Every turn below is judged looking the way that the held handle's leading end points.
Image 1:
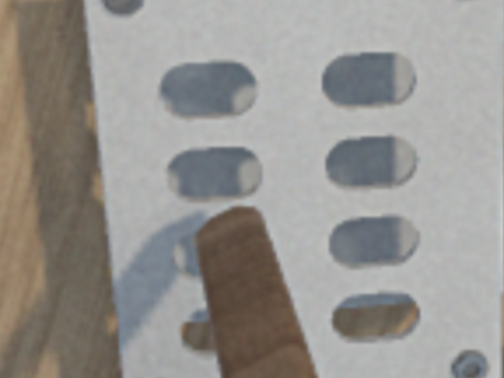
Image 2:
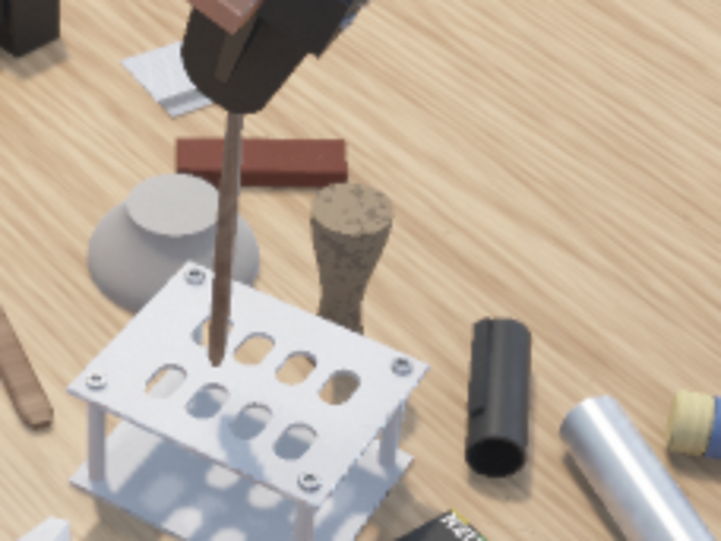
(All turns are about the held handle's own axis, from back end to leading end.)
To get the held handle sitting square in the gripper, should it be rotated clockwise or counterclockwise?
clockwise
